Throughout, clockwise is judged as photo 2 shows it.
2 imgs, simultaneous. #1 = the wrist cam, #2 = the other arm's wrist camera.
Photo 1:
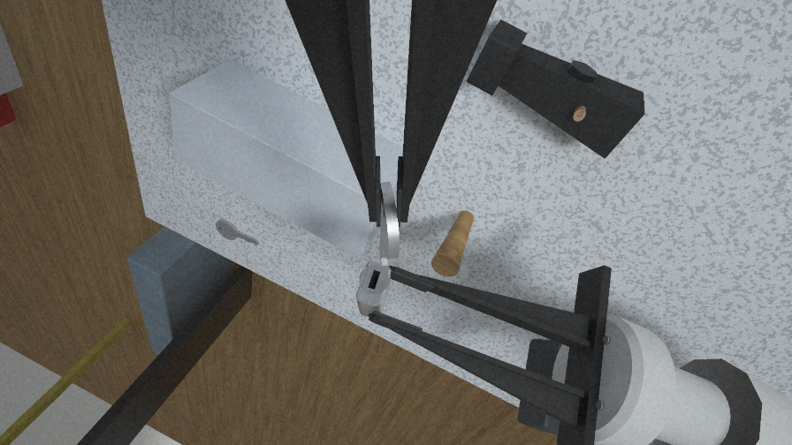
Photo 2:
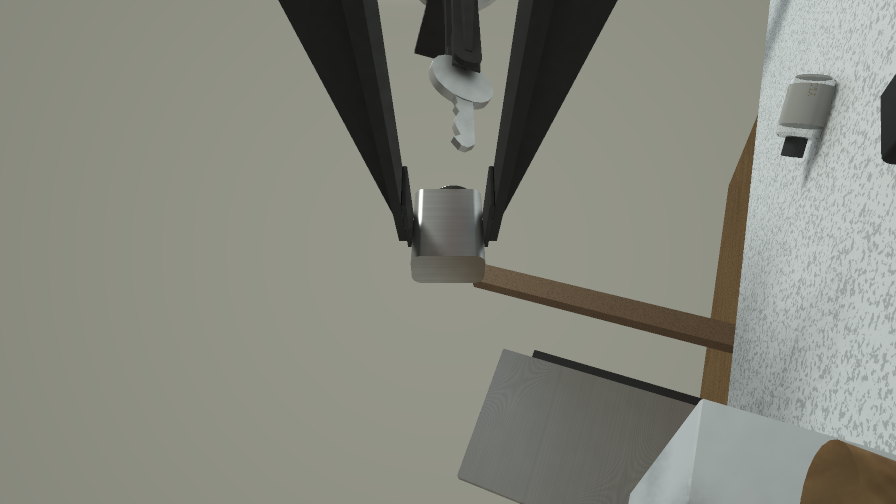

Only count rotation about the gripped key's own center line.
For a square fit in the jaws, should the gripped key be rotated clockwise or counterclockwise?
counterclockwise
